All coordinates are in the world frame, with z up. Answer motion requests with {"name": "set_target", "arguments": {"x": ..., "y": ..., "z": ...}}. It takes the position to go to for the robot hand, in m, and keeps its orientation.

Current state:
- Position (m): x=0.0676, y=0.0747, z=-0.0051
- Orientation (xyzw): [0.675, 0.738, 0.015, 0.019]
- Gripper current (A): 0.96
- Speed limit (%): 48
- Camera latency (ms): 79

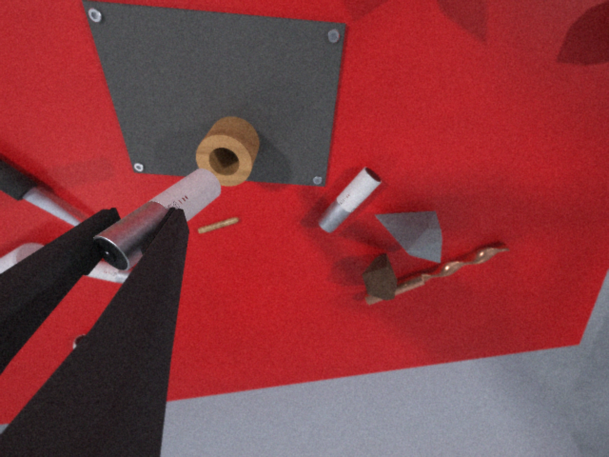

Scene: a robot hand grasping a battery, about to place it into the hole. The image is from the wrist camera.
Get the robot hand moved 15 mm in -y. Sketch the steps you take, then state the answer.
Now at x=0.0676, y=0.0747, z=-0.0051
Move by x=0.0000, y=-0.0150, z=0.0000
x: 0.0676 + 0.0000 = 0.0676
y: 0.0747 - 0.0150 = 0.0597
z: -0.0051 + 0.0000 = -0.0051
Final answer: {"name": "set_target", "arguments": {"x": 0.0676, "y": 0.0597, "z": -0.0051}}
